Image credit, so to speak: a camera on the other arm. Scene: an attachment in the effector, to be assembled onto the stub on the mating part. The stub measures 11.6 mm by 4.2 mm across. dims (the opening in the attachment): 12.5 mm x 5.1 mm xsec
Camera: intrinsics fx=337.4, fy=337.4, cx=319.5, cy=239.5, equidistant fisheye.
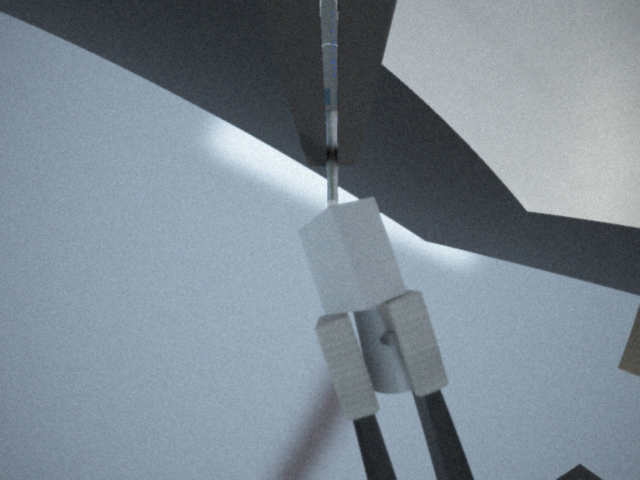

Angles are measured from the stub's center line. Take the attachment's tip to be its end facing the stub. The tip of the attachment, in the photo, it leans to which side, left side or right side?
left
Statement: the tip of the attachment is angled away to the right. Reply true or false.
false
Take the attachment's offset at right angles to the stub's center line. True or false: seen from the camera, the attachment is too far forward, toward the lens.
True
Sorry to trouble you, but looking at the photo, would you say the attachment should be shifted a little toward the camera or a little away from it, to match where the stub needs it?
away
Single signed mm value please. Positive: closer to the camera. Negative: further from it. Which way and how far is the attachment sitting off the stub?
46.6
